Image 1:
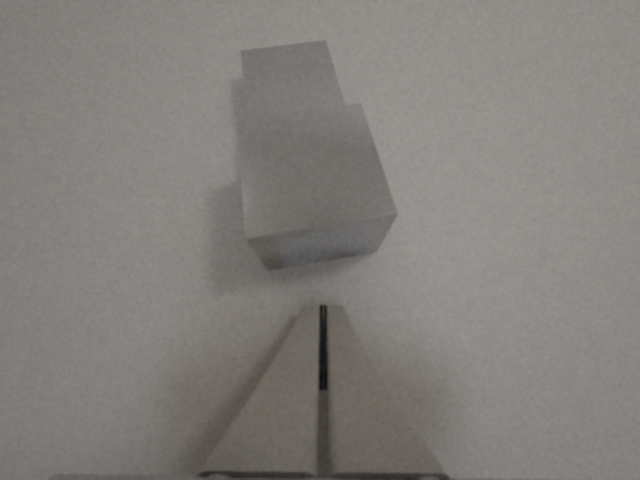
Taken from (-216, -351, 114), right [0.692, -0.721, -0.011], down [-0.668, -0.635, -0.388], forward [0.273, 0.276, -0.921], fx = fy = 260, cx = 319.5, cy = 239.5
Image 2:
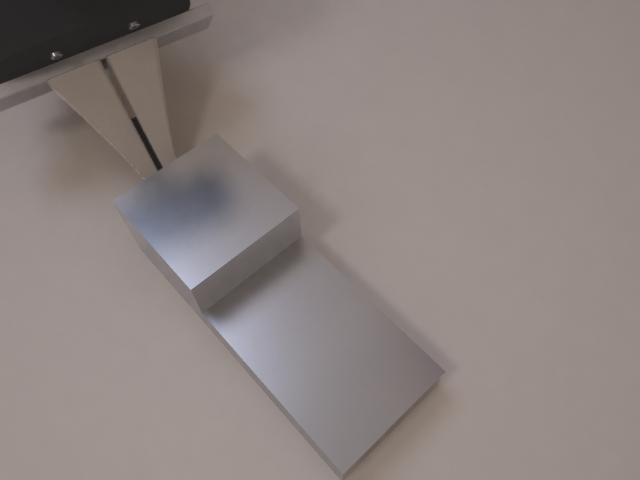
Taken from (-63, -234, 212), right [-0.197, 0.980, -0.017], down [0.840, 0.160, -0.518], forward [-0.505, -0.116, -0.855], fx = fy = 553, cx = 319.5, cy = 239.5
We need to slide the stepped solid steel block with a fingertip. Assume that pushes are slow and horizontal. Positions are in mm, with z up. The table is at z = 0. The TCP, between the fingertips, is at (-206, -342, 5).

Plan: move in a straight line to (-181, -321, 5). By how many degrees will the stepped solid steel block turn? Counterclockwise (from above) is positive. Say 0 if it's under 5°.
0

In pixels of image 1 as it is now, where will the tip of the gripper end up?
(327, 241)

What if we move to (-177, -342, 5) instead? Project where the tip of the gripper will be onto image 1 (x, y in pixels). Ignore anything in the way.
(368, 265)

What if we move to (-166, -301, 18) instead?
(318, 175)
